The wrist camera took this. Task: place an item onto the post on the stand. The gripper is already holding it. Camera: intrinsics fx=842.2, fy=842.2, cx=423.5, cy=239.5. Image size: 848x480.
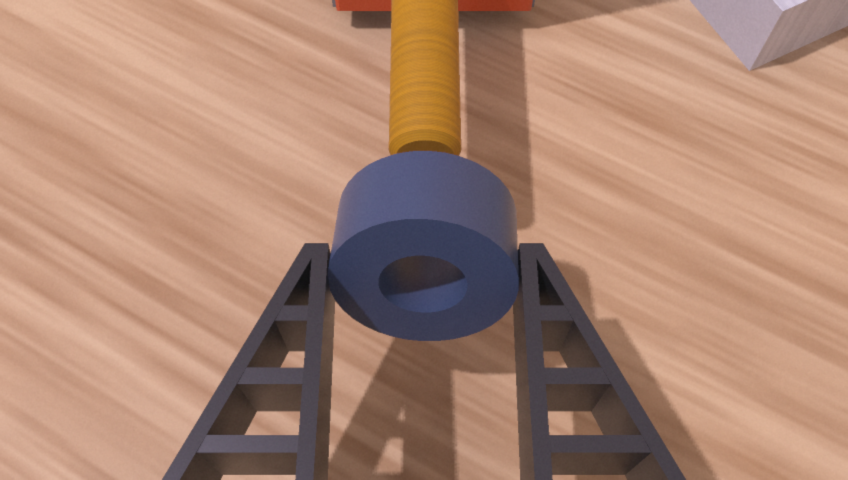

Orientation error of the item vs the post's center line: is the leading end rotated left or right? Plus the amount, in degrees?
Right, 3 degrees
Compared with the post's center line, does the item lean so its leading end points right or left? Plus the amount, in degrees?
Right, 3 degrees
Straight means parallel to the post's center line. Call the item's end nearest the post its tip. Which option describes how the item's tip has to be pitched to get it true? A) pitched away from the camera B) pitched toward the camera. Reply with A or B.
B
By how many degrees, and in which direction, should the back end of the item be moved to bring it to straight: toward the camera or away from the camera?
17°, away from the camera
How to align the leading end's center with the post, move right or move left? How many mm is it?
Left, 0.4 mm
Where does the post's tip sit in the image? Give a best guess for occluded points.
[425, 156]
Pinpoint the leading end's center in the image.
[427, 216]
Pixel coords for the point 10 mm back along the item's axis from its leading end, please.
[424, 263]
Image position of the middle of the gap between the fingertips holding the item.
[423, 260]
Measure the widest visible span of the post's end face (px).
58 px
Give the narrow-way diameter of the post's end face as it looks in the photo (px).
30 px
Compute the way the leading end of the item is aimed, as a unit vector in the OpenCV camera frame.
[0.05, -0.74, 0.67]
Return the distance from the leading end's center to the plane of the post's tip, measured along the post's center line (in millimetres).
11.9 mm
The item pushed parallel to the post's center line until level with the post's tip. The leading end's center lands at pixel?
[427, 153]
